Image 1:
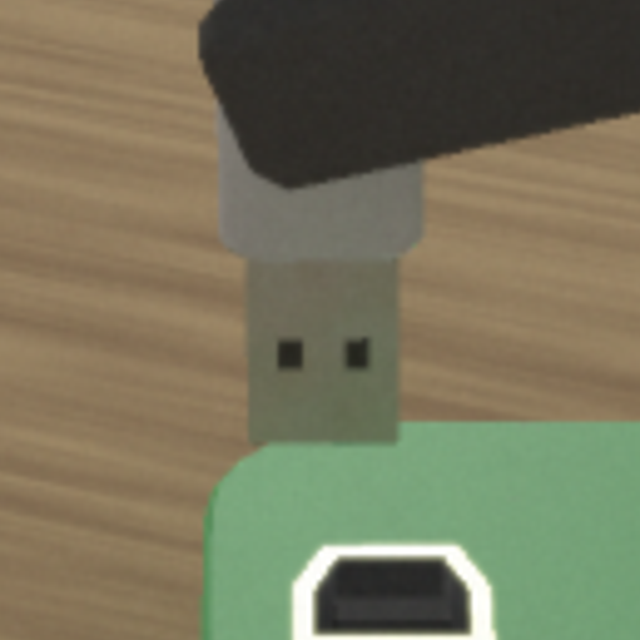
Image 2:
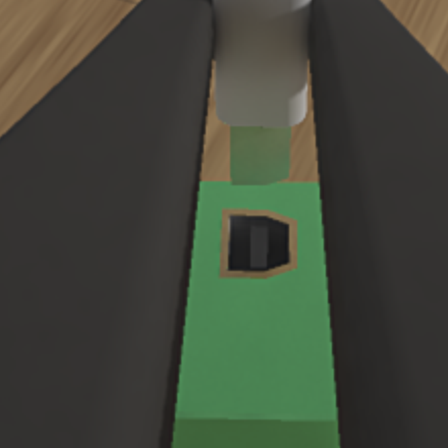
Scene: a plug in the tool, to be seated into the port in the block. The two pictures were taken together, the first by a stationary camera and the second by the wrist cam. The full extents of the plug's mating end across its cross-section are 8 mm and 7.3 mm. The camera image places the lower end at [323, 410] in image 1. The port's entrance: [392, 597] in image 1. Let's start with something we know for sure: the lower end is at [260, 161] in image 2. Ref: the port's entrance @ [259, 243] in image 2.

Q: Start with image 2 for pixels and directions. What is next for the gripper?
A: Move the plug 4 mm toward the camera. Then push it straight in.
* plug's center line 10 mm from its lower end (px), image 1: [321, 247]
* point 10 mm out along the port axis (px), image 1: [394, 441]
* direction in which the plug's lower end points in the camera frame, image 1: [0.02, 0.83, 0.56]
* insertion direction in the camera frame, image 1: [0.00, 0.83, 0.55]
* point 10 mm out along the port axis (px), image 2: [259, 195]
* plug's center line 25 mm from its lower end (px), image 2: [261, 16]
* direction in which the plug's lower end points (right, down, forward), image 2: [0.00, 0.78, 0.62]
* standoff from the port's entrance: 12 mm
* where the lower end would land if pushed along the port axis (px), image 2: [259, 219]
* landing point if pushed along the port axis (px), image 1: [322, 596]
